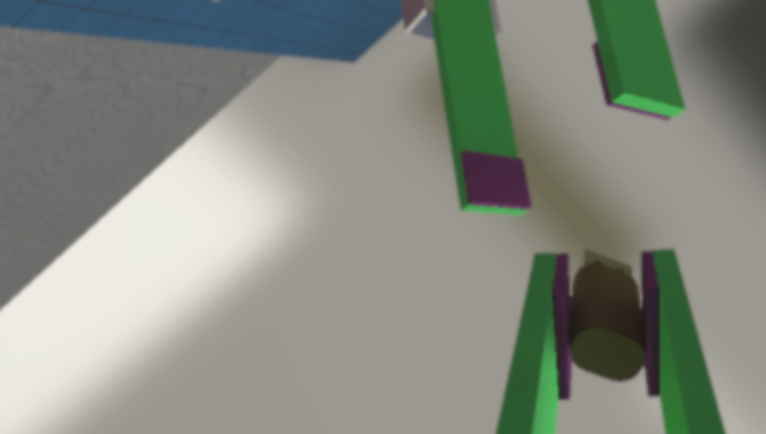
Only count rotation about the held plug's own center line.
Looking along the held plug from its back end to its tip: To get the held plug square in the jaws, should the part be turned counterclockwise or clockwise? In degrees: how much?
counterclockwise, 25°
